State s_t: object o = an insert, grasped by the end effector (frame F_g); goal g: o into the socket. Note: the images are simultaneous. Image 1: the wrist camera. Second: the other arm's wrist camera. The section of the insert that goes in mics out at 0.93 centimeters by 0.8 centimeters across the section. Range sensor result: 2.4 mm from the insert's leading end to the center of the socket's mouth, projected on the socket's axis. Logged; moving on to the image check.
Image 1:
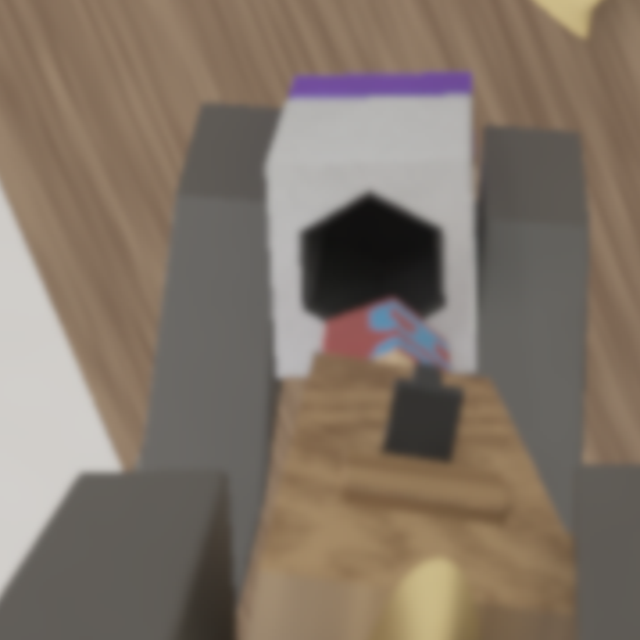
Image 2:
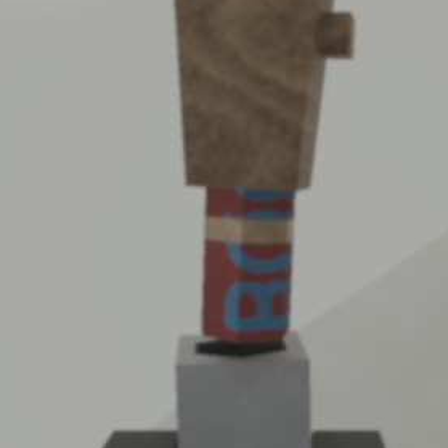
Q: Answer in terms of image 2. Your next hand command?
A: Tilt the insert's rear end 3.5 degrees left, pivoting on its tip. Turn it 12.2 degrees counterclockwise, as seen from its rear end. Shift the insert 0.6 mm left and 5.5 mm away from the camera. Then push it straight in.
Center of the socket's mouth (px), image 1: (372, 269)
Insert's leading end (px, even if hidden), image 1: (380, 362)
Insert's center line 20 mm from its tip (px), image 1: (386, 496)
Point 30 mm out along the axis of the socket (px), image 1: (345, 468)
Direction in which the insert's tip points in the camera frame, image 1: [-0.08, -0.24, 0.97]
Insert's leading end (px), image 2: (246, 334)
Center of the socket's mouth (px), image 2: (240, 346)
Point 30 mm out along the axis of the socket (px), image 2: (232, 53)
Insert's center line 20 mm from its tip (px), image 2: (253, 130)
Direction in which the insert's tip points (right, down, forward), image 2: [-0.04, 0.99, 0.11]
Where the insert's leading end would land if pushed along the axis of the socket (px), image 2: (246, 357)
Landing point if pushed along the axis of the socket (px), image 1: (382, 348)
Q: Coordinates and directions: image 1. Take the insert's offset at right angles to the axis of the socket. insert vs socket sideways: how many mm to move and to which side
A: 1.3 mm, left
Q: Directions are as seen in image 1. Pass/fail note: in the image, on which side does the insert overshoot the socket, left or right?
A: Right
